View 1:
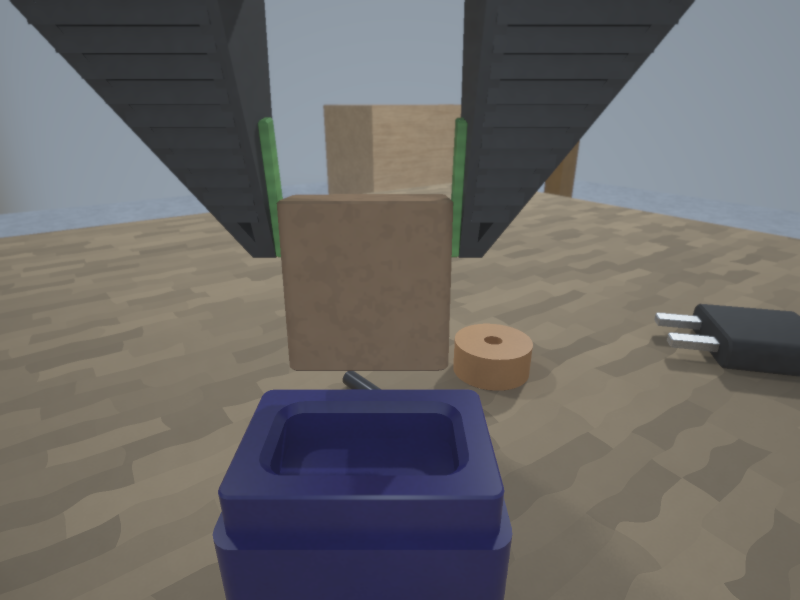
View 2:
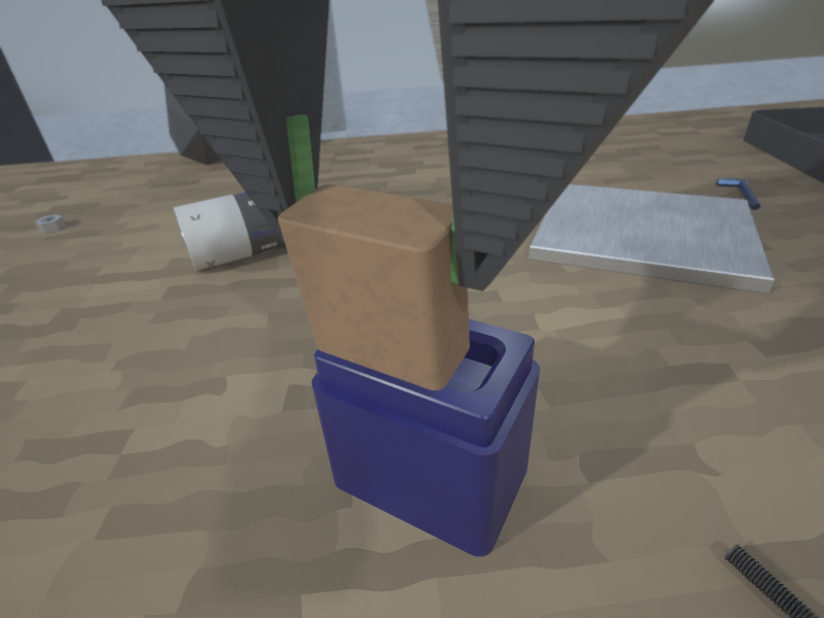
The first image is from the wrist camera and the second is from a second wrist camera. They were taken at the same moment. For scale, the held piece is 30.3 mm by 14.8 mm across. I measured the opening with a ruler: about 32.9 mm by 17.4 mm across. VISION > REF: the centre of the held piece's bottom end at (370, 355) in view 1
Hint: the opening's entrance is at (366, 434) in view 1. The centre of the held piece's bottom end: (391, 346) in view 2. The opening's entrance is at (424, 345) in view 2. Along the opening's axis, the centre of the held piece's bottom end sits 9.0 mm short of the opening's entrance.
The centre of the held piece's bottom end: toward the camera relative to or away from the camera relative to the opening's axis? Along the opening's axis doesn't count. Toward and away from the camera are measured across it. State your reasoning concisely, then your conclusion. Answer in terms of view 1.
View 1: bottom at (370, 355), opening at (366, 434)
View 2: bottom at (391, 346), opening at (424, 345)
Let g be the gap along the axis, d the offset away from view 1's camera, and s the offset to the right in view 1
s ≈ 1.3 mm
In view 1 it looks 15.2 mm out along the axis: 0.78 g + 0.63 d - 0.01 s = 15.2
In view 2 it looks 0.1 mm out along the axis: 0.78 g - 0.56 d + 0.27 s = 0.1
Solving: g = 9.0 mm, d = 13.0 mm
=> away
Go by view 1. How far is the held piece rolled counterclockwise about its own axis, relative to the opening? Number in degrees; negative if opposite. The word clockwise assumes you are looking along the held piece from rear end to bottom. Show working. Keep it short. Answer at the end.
Across its bottom, its midline runs from (297, 356) to (443, 355)
Matched to the opening, that would run from (297, 356) to (443, 355)
So it's rolled about 0°
=> 0
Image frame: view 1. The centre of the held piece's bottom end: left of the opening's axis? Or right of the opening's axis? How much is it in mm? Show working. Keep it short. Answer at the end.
Bottom at (370, 355), opening at (366, 434)
Gap along the axis ≈ 9.0 mm
Pushed straight in, it lands at (371, 393)
Its miss has a component of 6.5 px right
Scale that way ≈ 5.1 px/mm
Offset = 6.5 / 5.1 = 1.3 mm
=> 1.3 mm right
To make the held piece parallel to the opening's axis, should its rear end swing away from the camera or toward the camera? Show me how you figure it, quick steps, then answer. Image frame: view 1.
Bottom at (370, 355)
30 mm back along its center line: (367, 204)
If it were straight, that would be at (366, 207)
The difference has a component of 3.3 px away from the camera
At about 1.14 px/mm, that's 3.3 / 1.14 = 2.9 mm
Its rear end leans asin(2.9 / 30) = 6° that way, so its bottom points toward the camera
=> toward
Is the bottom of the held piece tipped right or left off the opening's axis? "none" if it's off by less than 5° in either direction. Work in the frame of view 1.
none
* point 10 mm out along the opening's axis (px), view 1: (364, 388)
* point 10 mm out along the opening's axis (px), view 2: (422, 311)
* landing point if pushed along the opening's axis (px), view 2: (395, 379)
